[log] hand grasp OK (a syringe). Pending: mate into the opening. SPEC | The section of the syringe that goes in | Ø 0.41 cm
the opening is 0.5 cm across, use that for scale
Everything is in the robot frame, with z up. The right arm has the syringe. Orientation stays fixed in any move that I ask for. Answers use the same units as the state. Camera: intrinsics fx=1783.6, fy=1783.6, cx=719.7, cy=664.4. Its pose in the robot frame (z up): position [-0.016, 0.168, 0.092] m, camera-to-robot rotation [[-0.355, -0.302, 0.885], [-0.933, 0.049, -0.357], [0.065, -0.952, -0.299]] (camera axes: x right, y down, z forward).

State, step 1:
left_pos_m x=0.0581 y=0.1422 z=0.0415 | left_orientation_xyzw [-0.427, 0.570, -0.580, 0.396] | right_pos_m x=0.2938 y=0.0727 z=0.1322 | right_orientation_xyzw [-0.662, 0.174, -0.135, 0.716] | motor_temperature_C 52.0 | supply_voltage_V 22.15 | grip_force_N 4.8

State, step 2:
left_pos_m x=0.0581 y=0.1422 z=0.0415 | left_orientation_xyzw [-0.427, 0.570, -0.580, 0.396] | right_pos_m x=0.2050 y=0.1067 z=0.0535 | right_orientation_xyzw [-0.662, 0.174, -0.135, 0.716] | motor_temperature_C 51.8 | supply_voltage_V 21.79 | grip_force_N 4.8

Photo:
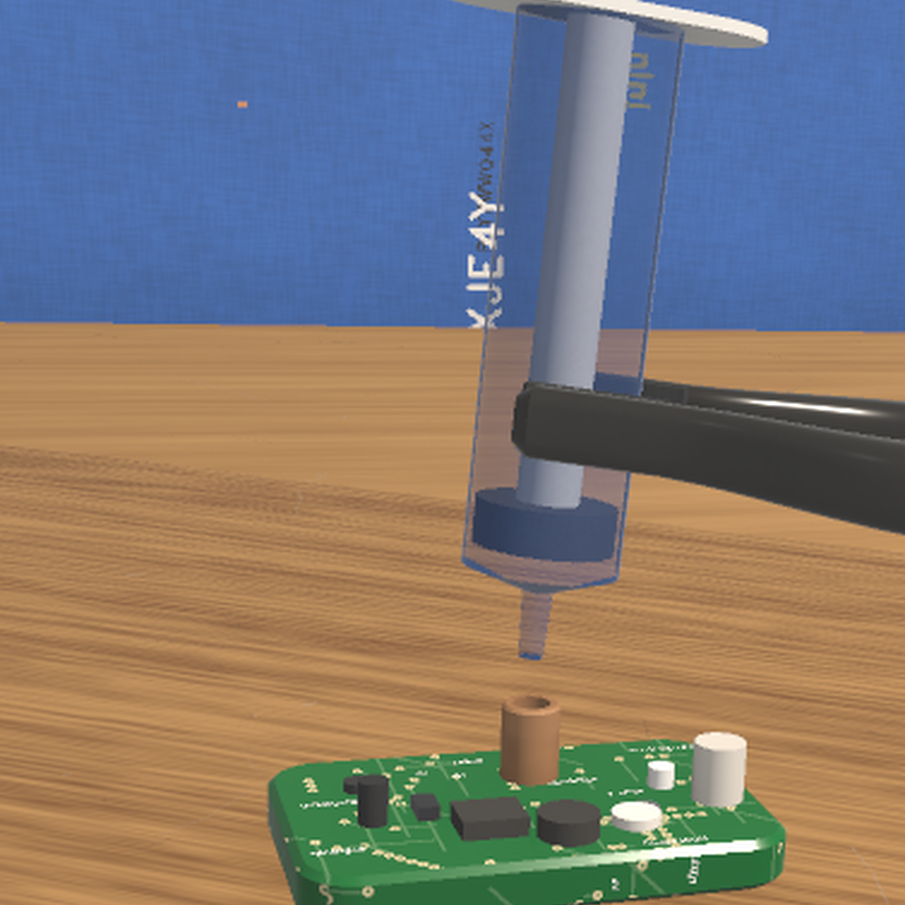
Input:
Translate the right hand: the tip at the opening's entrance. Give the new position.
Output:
x=0.1983 y=0.1082 z=0.0494
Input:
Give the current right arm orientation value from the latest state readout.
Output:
[-0.662, 0.174, -0.135, 0.716]
